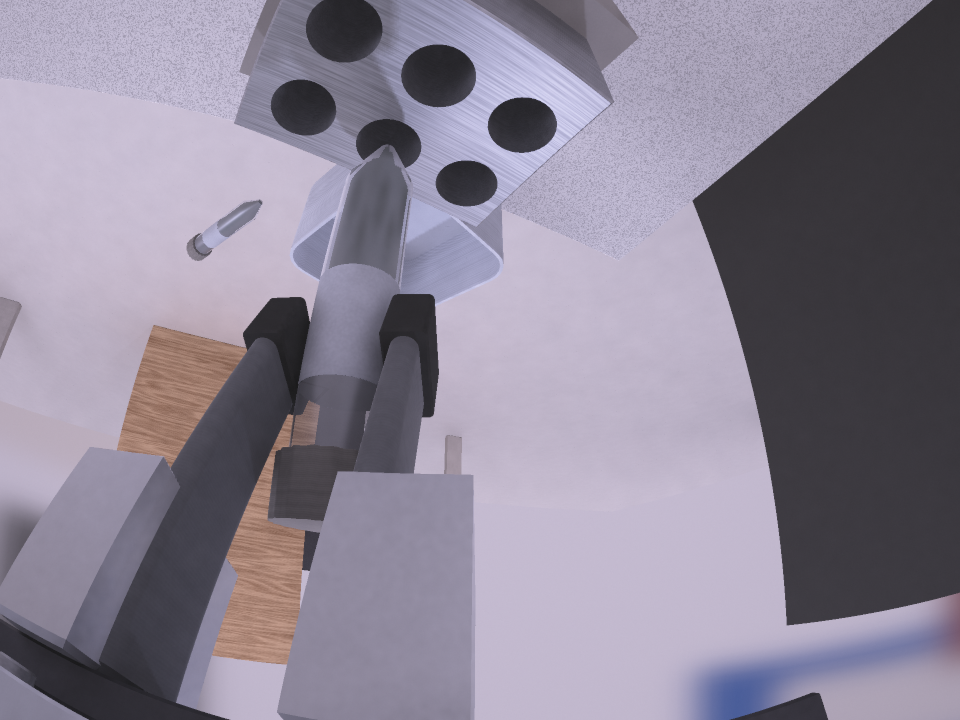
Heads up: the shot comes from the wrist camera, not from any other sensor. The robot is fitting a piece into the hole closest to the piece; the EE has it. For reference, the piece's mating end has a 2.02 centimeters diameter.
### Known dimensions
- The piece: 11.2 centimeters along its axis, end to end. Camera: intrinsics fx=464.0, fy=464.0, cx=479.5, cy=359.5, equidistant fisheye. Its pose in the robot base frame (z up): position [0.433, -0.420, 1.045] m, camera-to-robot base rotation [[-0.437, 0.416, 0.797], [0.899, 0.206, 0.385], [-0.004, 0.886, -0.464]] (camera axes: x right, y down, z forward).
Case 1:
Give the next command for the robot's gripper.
It's lined up and straight, so guide it straight in.
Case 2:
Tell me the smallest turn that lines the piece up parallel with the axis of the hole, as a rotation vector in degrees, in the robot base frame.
[0, 0, 0]
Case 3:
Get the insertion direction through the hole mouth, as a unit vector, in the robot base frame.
[0.00, 0.00, -1.00]
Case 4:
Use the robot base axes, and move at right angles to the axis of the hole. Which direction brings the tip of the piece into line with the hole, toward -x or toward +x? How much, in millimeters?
-x, 0.1 mm
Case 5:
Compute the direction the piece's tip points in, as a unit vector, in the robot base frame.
[0.00, -0.01, -1.00]
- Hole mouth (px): x=388, y=146
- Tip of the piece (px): x=387, y=150
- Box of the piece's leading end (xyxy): [379, 144, 395, 156]
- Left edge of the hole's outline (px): x=356, y=139
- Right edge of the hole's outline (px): x=420, y=152
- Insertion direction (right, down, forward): [0.00, -0.89, 0.46]
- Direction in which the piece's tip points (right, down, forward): [0.00, -0.89, 0.46]
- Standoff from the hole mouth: 2.5 mm
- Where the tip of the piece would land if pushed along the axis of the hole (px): x=388, y=146
